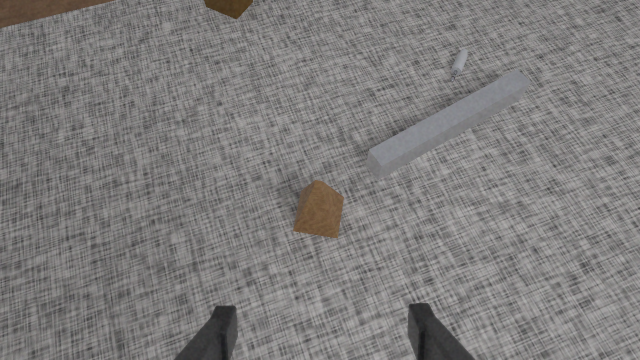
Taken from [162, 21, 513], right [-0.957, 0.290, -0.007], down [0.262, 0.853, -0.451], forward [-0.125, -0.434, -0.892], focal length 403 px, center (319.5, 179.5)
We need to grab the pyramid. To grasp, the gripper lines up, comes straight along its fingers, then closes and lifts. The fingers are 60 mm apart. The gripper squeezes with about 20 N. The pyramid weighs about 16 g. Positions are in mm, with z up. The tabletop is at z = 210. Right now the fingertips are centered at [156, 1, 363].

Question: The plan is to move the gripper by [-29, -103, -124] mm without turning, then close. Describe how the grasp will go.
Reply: It's held firmly, and lifts cleanly.

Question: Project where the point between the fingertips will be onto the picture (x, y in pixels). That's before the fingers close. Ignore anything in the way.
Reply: [319, 193]
